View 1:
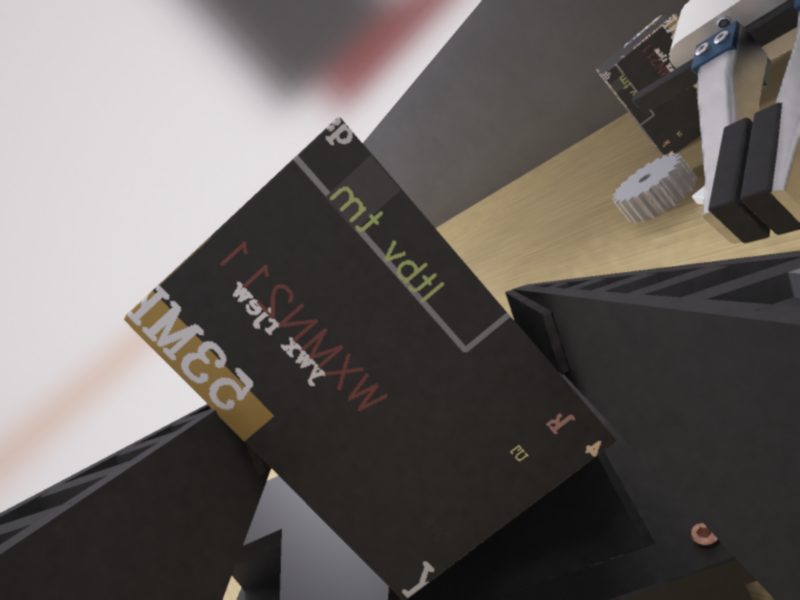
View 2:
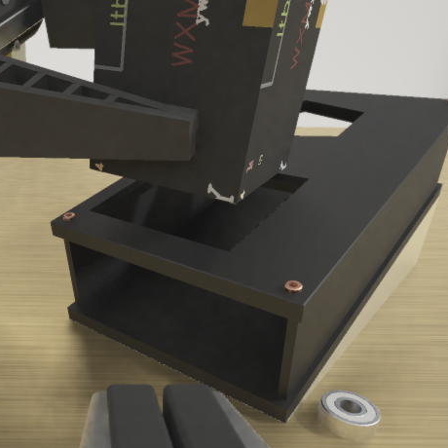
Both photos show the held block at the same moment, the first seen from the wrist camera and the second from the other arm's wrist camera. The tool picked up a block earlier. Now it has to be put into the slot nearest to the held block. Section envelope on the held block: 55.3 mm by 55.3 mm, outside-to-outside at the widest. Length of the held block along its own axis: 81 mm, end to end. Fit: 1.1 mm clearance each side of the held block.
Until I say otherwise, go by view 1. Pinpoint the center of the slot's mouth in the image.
[492, 492]

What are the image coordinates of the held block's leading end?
[483, 455]

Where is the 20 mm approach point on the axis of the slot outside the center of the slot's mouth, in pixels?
[456, 435]

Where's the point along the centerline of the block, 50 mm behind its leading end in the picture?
[354, 313]

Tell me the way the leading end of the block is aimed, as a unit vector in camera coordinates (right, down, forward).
[0.66, 0.74, 0.13]

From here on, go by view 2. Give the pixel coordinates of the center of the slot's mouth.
[198, 194]

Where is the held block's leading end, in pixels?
[191, 168]

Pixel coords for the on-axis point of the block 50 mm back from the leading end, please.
[214, 16]

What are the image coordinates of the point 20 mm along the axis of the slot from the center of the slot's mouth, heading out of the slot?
[198, 145]

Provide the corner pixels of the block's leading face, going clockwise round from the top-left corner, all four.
[89, 169], [160, 143], [286, 167], [236, 204]

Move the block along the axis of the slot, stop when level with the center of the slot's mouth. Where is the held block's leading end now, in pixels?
[191, 197]

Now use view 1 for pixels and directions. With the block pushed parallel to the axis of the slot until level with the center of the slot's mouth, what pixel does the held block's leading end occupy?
[504, 490]

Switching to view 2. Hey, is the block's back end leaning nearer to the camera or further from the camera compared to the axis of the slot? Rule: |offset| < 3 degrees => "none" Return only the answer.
Further

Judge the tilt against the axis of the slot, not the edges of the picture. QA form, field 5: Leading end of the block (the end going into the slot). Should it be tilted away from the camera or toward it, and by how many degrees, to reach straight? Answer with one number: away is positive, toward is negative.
8°

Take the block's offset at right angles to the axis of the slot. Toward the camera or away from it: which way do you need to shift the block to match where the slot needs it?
Away

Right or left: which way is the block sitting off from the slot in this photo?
left

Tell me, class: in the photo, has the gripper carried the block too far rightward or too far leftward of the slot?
It has carried it too far leftward.

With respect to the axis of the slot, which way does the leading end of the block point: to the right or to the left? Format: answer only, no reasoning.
Left

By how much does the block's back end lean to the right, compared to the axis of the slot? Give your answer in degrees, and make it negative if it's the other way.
9

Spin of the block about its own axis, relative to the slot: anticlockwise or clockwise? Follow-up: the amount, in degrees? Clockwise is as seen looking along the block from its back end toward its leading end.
Anticlockwise, 7 degrees
